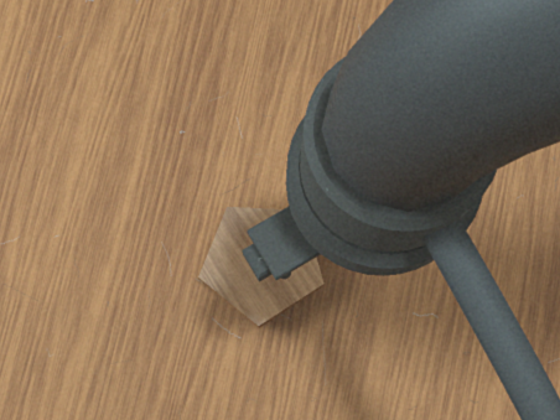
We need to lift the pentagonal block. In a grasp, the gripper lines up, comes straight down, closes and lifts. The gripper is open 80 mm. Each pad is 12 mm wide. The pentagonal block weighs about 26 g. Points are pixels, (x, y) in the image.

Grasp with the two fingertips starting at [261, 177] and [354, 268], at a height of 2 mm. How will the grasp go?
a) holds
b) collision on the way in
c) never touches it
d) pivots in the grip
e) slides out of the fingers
e
